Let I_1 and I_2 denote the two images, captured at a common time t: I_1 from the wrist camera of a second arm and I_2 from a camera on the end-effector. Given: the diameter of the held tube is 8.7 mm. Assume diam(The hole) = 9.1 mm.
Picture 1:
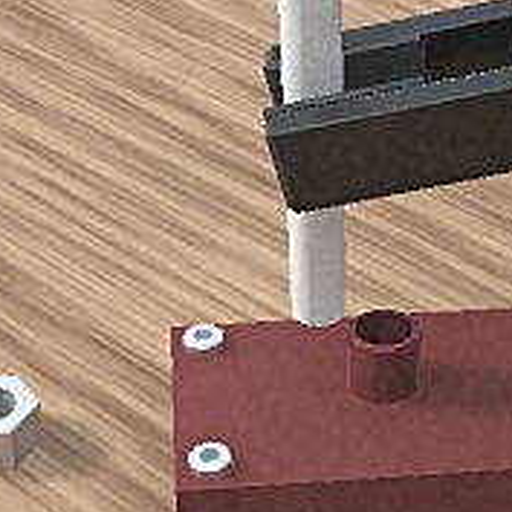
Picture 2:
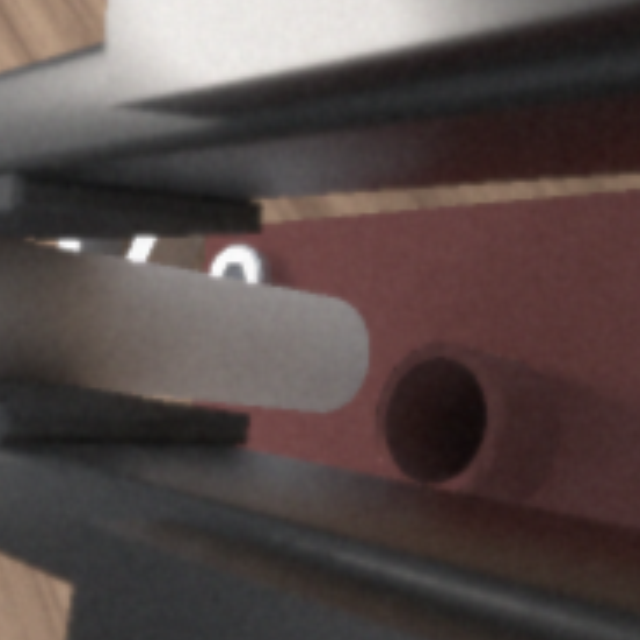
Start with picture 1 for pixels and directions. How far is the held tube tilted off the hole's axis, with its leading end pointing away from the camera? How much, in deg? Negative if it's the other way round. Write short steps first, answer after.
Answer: If it were straight, the held tube would be seen about 54° from end-on
It's seen about 51° from end-on
Its tail end leans 54 - 51 = 3° towards the camera, so its leading end points away from the camera
Answer: 3
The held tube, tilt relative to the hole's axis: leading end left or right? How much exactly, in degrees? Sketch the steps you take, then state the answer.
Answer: Leading end at x=319, y=308
50 mm back along its center line: x=311, y=36
If it were straight, that would be at x=316, y=26
The difference has a component of 4.7 px left
At about 6.99 px/mm, that's 4.7 / 6.99 = 0.7 mm
Its tail end leans asin(0.7 / 50) = 1° that way, so its leading end points right
Answer: 1 degree right
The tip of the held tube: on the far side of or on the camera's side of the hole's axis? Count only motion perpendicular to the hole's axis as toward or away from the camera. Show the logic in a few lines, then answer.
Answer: Picture 1: leading end at x=319, y=308, hole at x=384, y=328
Picture 2: leading end at x=325, y=354, hole at x=434, y=420
Let g be the gap along the axis, d the offset away from picture 1's camera, and s the offset to the right in picture 1
s ≈ -10.4 mm
In picture 1 it looks 3.0 mm out along the axis: 0.81 g + 0.59 d + 0.01 s = 3.0
In picture 2 it looks -3.1 mm across the axis (down is positive): -1.0 d - 0.04 s = -3.1
Solving: g = 1.3 mm, d = 3.5 mm
Answer: far side
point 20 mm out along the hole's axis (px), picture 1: x=385, y=223
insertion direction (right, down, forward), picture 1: [-0.02, 0.81, 0.58]
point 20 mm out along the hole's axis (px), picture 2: x=280, y=386
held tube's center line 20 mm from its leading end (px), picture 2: x=154, y=330
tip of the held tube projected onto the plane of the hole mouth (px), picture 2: x=334, y=357
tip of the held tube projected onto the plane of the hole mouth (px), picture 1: x=319, y=315
